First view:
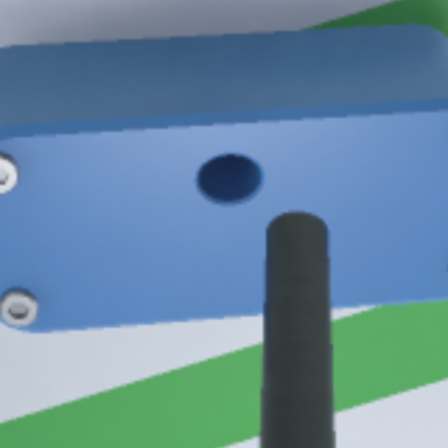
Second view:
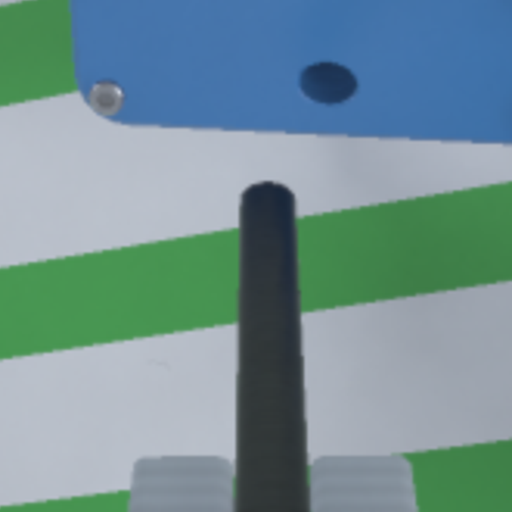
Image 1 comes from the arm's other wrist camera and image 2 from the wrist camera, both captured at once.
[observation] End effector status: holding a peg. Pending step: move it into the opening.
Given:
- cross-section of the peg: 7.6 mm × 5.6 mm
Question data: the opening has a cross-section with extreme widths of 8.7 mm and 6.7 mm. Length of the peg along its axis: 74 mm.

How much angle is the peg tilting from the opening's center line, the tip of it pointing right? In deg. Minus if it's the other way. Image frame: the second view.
-8.5
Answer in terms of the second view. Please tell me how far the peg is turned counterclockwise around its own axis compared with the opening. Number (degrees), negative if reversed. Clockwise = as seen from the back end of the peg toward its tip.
-0.7
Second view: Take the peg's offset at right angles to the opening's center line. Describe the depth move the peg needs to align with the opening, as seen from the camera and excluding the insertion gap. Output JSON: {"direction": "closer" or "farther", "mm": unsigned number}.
{"direction": "closer", "mm": 6}
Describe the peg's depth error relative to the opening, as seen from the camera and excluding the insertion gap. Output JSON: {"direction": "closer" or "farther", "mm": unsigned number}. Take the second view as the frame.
{"direction": "farther", "mm": 6}
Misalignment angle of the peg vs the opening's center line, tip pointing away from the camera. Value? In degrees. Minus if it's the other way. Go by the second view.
2.9
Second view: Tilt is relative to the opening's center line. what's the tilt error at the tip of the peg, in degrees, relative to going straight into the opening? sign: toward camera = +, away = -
-2.9°
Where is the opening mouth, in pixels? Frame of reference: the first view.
(230, 179)
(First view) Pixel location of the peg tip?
(297, 232)
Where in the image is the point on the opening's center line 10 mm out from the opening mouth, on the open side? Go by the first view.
(239, 212)
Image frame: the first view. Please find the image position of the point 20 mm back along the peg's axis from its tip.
(297, 317)
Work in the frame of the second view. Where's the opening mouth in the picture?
(327, 84)
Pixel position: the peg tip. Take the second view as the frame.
(267, 200)
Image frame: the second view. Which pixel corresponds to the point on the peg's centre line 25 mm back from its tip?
(269, 301)
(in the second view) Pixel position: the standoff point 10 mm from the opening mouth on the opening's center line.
(319, 114)
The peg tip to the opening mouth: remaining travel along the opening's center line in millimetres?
26 mm
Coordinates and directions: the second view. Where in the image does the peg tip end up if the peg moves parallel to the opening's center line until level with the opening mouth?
(293, 113)
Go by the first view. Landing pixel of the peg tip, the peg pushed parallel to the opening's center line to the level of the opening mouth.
(266, 142)
